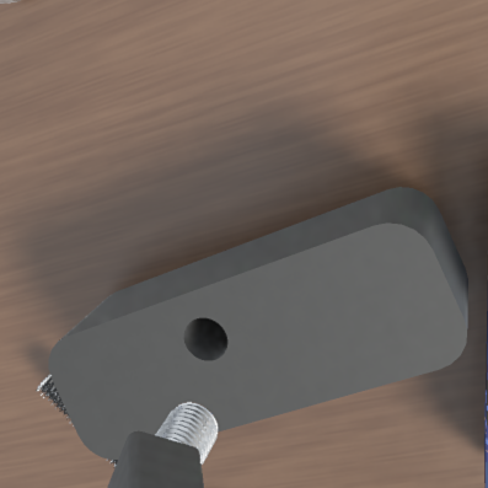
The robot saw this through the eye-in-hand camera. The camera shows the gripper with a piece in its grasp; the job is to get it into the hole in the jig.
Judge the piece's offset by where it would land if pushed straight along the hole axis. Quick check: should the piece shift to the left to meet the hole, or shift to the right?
It should shift to the left.
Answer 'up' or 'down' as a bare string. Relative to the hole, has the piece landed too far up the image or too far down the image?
up
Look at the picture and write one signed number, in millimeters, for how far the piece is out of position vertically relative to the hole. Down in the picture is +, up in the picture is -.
-5.7 mm
